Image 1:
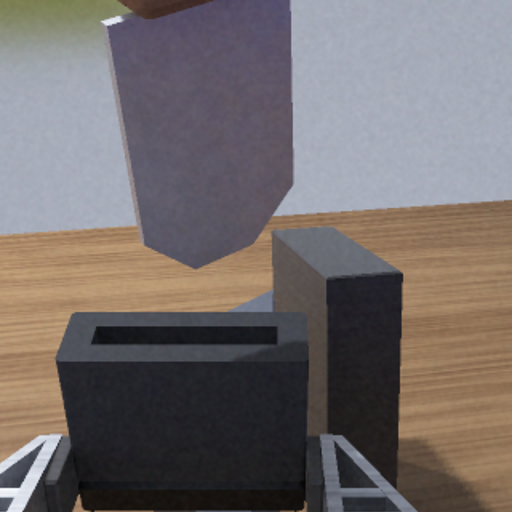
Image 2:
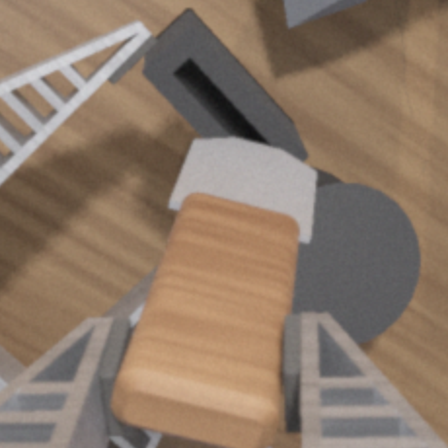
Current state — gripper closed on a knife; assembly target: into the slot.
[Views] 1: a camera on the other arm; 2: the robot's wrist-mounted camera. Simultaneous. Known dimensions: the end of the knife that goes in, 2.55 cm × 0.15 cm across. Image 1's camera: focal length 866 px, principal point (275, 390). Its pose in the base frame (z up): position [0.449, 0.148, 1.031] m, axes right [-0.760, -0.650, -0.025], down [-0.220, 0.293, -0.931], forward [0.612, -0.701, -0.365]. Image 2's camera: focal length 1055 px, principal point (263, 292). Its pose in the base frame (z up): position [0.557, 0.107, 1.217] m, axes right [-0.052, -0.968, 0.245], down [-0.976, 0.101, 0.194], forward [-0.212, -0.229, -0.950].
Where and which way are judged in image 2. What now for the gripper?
Swing the knife's tail end 9 deg right and 6 deg toward the top of the picture, pivoting on its tip. Roll it 35 deg clockwise, as seen from its tail end. Shift the knife 5.7 mm left and 3.5 mm toward the top of the picture. Then guide it straight in.
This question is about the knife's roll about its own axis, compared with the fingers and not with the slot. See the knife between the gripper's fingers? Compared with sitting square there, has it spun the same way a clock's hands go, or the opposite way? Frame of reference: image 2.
It has spun the same way as a clock's hands, by 16°.
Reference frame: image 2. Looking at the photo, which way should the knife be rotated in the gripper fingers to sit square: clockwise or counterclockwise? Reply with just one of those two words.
counterclockwise
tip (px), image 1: (223, 255)
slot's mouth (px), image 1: (185, 335)
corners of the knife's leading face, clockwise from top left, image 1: (193, 267), (250, 242), (253, 244), (195, 269)
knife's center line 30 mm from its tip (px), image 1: (206, 65)
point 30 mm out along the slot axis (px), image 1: (172, 151)
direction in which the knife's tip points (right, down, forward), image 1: [0.03, 0.69, 0.72]
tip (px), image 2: (257, 145)
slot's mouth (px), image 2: (227, 115)
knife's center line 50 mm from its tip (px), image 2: (233, 249)
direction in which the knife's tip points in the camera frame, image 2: [0.08, -0.47, 0.88]
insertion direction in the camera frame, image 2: [-0.08, -0.38, 0.92]
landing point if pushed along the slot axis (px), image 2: (253, 130)
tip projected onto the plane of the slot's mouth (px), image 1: (226, 329)
